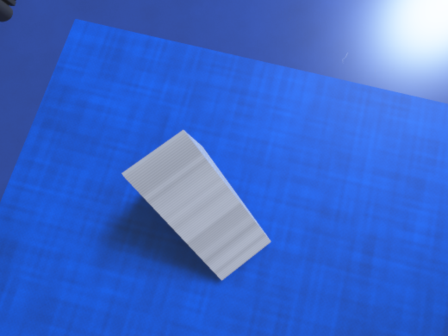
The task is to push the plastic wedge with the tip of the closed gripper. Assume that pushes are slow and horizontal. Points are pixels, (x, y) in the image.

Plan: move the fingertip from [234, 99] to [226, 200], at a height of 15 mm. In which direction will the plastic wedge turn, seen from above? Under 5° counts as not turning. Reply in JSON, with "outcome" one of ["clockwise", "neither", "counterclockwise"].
{"outcome": "clockwise"}
